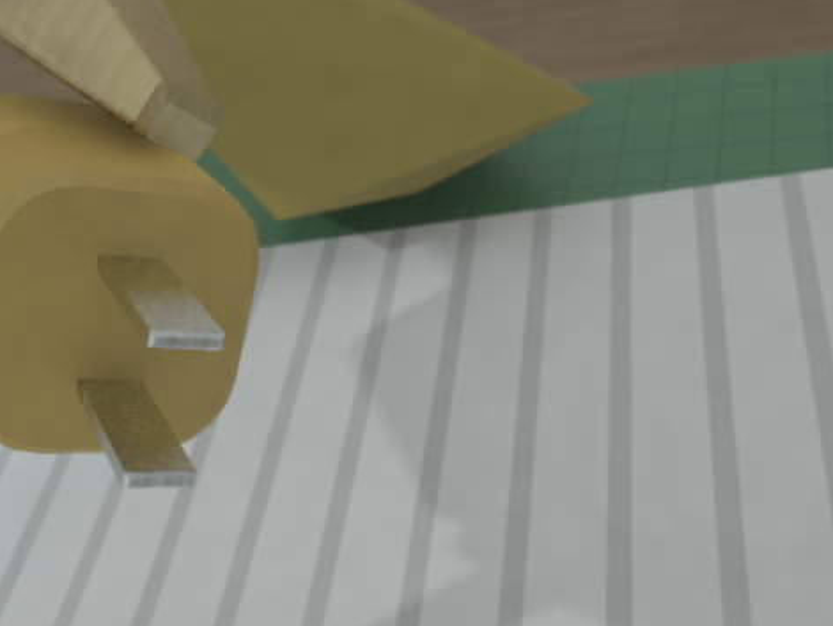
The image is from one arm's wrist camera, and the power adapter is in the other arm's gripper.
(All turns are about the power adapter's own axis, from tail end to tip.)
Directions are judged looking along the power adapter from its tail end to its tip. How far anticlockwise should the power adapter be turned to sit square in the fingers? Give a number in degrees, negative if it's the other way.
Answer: 22

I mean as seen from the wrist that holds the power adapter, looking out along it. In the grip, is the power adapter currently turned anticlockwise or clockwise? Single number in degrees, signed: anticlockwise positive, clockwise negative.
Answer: -22

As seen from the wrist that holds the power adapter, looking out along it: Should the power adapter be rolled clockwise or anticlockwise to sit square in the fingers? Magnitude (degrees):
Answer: 22° anticlockwise

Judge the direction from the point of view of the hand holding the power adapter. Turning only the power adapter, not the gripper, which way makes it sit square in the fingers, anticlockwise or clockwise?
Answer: Anticlockwise
